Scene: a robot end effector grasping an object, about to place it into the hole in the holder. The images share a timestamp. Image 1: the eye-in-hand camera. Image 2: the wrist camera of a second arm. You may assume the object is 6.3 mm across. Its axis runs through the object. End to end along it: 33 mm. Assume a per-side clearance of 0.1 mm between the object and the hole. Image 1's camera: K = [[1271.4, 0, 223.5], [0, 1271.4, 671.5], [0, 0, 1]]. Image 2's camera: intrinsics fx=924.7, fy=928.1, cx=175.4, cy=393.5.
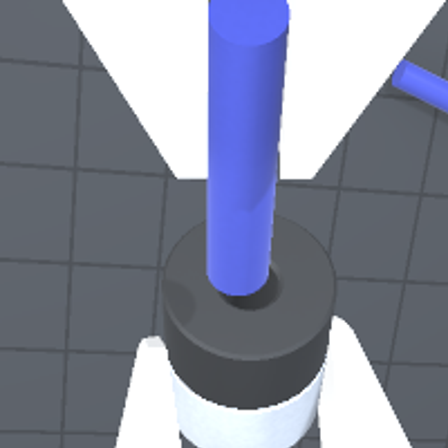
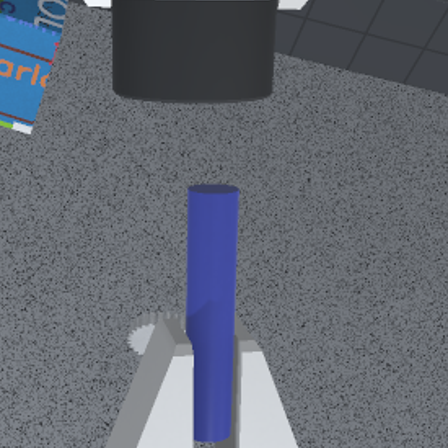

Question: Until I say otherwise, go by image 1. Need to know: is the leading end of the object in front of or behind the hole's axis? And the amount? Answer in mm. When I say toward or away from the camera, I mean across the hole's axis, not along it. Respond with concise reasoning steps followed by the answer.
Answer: Image 1: leading end at (237, 269), hole at (249, 281)
Image 2: leading end at (213, 188), hole at (192, 93)
Let g be the gap along the axis, d the offset away from image 1's camera, and s the offset to the right in image 1
s ≈ -1.3 mm
In image 1 it looks 1.2 mm out along the axis: 0.58 g + 0.81 d + 0.01 s = 1.2
In image 2 it looks 10.9 mm out along the axis: 0.99 g - 0.11 d + 0.03 s = 10.9
Solving: g = 10.4 mm, d = -5.9 mm
Final answer: 5.9 mm in front
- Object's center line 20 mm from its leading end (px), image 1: (243, 129)
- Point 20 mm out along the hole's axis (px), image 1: (256, 154)
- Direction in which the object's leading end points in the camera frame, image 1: [-0.02, 0.30, 0.95]
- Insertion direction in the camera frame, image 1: [-0.02, 0.32, 0.95]
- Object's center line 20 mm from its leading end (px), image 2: (209, 343)
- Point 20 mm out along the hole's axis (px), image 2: (189, 253)
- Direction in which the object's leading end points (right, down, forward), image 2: [0.01, -0.92, -0.40]
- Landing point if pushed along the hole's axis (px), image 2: (216, 99)
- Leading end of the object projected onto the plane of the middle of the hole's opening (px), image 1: (235, 327)
